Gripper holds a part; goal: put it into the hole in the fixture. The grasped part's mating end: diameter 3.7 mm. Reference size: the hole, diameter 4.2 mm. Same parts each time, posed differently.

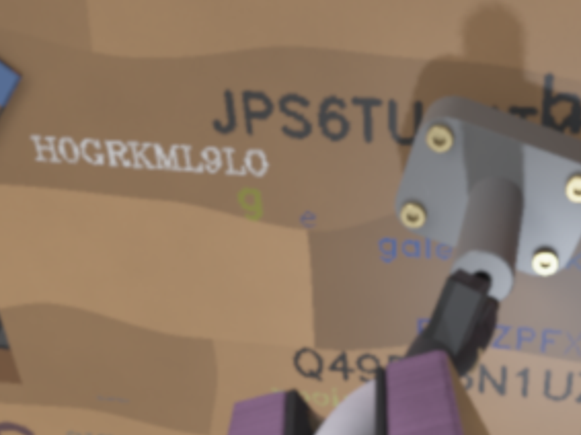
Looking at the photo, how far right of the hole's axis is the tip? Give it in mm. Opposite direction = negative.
3

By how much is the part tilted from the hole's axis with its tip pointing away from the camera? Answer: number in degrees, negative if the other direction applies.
14

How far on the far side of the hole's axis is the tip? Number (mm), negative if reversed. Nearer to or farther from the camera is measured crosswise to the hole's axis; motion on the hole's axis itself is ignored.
-2
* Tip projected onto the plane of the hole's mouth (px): (496,272)
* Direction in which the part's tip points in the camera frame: [0.33, -0.29, 0.90]
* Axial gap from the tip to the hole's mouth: 12 mm

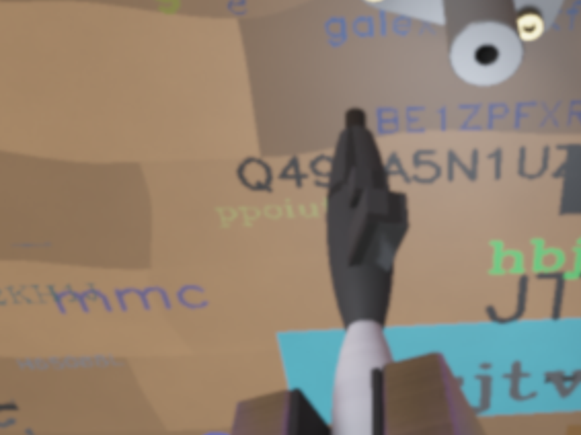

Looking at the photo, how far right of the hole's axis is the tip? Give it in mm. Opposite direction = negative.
-24

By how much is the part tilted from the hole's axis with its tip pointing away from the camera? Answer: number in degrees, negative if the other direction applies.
-11

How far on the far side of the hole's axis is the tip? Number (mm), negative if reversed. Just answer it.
2
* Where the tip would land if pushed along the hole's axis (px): (355,76)
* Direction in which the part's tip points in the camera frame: [-0.08, -0.85, 0.51]
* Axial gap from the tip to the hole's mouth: 11 mm

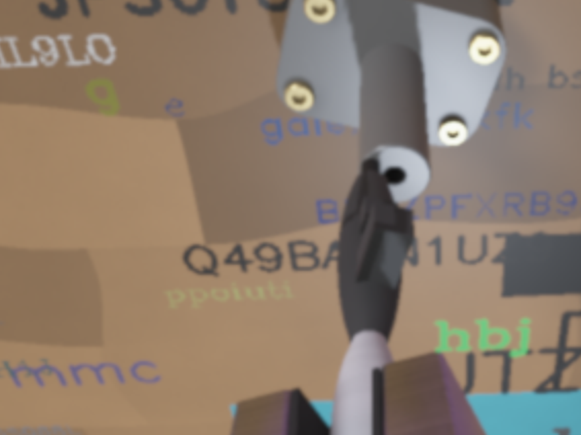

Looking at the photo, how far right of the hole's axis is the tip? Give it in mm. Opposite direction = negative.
-4

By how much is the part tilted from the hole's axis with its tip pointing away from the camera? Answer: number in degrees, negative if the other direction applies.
0

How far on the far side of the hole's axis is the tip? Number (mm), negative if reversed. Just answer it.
-3
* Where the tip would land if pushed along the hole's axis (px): (370,164)
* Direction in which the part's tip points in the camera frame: [-0.05, -0.73, 0.68]
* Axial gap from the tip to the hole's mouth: 0 mm

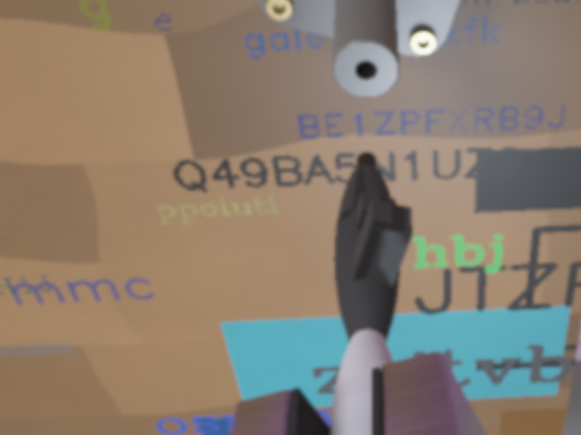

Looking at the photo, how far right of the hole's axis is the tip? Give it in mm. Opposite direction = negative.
0

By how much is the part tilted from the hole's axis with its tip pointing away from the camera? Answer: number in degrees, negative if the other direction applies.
0

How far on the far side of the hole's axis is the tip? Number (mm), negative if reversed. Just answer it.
0
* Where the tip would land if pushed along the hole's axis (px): (366,70)
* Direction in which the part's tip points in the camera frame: [-0.06, -0.75, 0.66]
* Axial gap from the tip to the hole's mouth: 28 mm

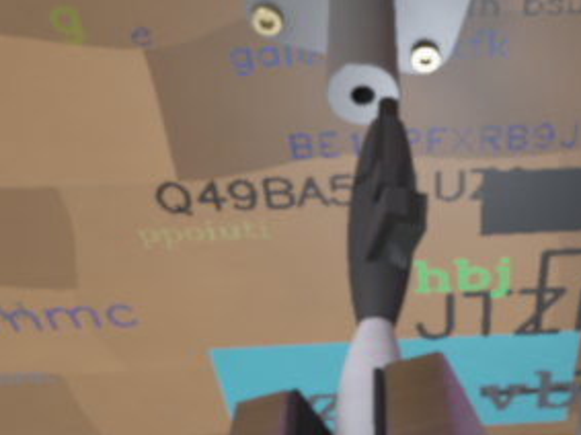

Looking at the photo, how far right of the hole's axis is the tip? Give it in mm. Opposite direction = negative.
4

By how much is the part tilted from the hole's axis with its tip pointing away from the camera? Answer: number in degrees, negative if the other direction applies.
-13

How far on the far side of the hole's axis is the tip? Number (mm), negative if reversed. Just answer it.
-6
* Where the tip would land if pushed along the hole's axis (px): (387,68)
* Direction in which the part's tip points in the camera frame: [0.01, -0.88, 0.48]
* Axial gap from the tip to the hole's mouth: 10 mm

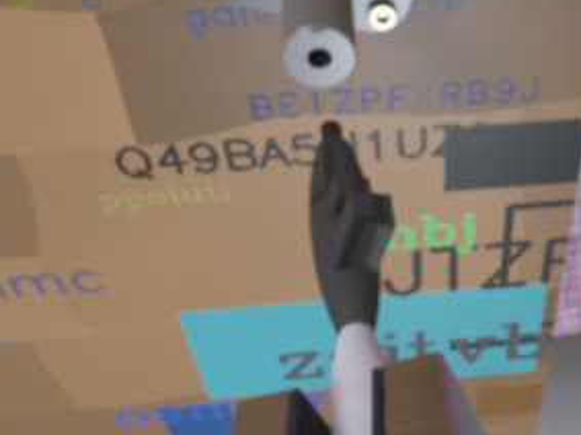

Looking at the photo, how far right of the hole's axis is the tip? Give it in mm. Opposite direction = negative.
1

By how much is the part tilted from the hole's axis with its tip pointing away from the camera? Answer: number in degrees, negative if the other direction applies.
-4

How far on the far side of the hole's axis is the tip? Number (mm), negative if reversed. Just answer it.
4
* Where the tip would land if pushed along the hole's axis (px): (328,74)
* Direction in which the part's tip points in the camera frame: [-0.16, -0.82, 0.54]
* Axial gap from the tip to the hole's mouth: 14 mm

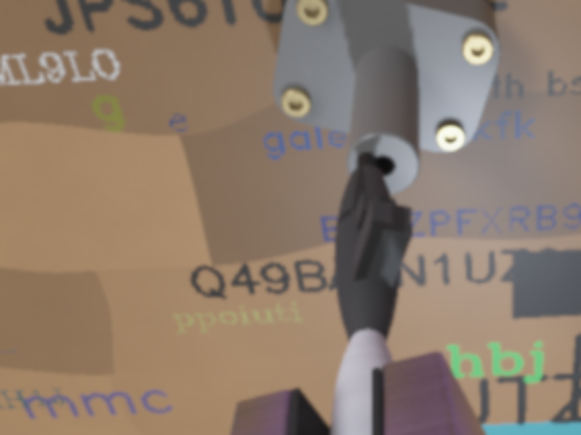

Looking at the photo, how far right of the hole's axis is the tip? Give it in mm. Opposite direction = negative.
-3

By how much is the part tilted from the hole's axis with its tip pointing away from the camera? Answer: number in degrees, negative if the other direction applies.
-6

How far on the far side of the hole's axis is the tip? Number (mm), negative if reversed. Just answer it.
-2
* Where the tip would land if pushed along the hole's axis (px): (366,156)
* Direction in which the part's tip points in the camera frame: [-0.06, -0.75, 0.66]
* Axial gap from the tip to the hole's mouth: 1 mm

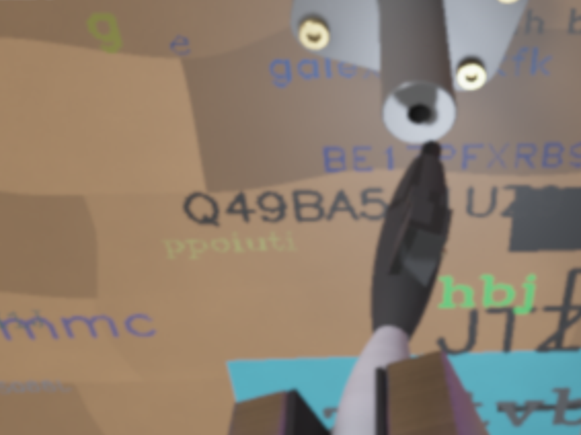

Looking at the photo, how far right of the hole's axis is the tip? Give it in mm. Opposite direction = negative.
2

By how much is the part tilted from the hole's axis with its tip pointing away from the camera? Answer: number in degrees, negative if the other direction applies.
-2

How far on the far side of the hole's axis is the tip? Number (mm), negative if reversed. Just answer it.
4
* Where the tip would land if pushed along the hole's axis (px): (430,132)
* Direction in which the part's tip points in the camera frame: [0.13, -0.77, 0.62]
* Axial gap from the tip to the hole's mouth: 4 mm
